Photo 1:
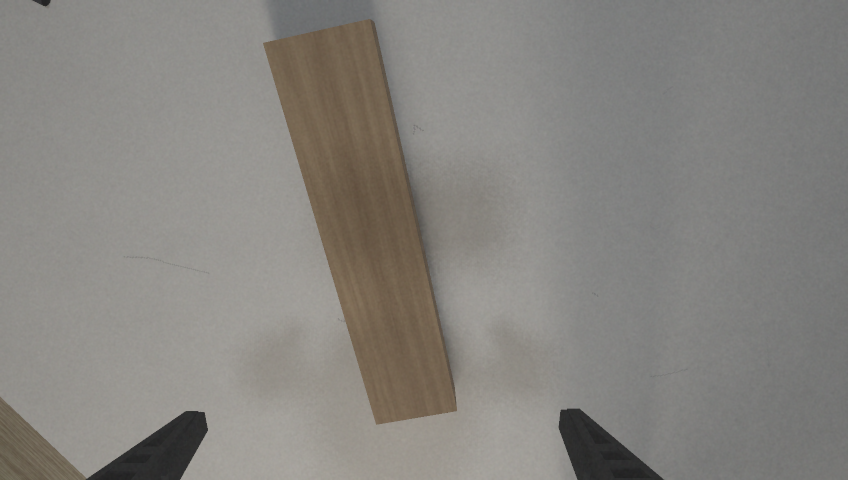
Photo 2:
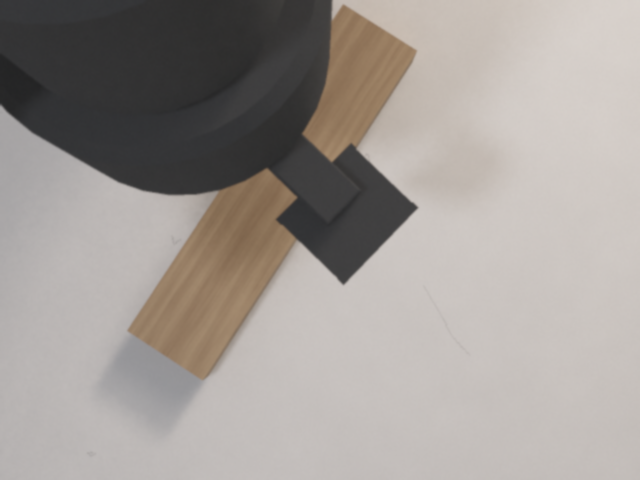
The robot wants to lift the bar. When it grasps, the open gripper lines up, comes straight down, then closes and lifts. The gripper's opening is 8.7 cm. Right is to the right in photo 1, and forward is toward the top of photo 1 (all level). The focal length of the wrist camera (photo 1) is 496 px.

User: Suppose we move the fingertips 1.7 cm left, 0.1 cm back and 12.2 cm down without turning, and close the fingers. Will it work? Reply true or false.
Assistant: true

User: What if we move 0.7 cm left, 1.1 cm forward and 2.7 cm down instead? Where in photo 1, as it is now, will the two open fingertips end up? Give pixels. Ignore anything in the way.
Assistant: [213, 326] and [514, 325]
